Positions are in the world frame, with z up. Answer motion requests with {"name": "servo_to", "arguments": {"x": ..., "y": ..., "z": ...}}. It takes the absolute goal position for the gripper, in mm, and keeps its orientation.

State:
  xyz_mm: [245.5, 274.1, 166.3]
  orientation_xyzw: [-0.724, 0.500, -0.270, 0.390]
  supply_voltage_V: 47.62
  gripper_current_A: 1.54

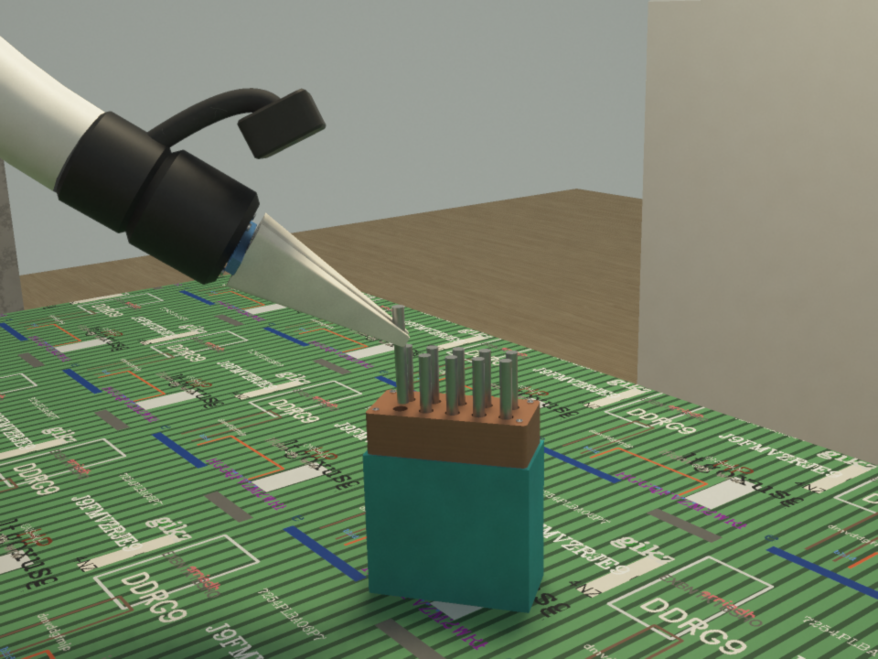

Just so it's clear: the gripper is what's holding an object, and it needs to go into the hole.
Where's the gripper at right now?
[245.5, 274.1, 166.3]
